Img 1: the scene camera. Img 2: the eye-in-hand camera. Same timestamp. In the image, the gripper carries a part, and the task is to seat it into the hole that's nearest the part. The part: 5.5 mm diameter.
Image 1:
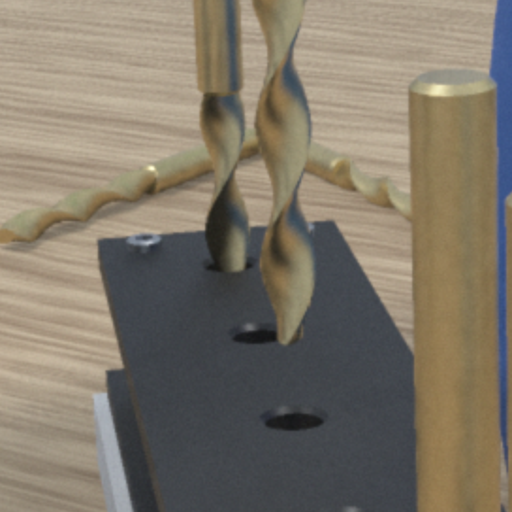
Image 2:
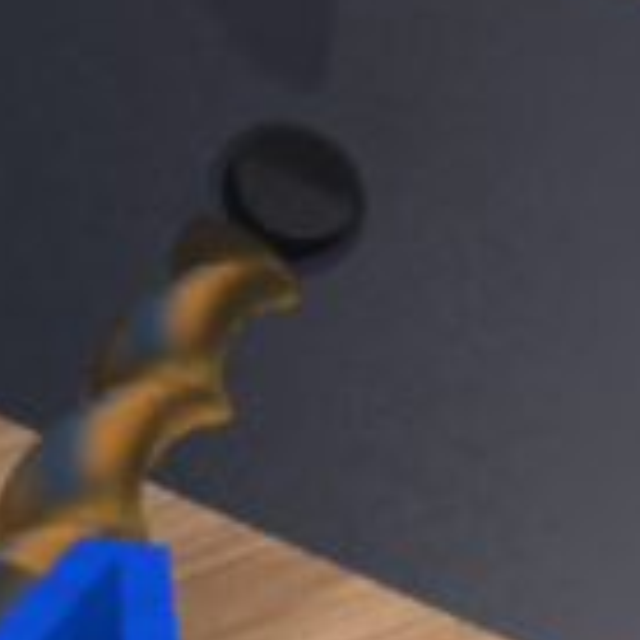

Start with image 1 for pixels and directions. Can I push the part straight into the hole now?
Yes. It's lined up and straight, so slide it straight in.
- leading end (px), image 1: (290, 335)
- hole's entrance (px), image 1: (294, 417)
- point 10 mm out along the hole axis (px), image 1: (290, 322)
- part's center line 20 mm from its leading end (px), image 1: (283, 138)
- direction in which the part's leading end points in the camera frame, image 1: [0.05, 0.94, 0.33]
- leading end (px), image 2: (242, 261)
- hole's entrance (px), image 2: (285, 201)
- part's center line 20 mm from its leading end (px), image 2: (133, 430)
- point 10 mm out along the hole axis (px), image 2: (239, 273)
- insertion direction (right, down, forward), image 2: [0.06, -0.38, 0.92]
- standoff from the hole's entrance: 8.6 mm
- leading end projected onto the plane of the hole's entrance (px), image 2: (282, 200)
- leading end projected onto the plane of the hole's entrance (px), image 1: (293, 417)
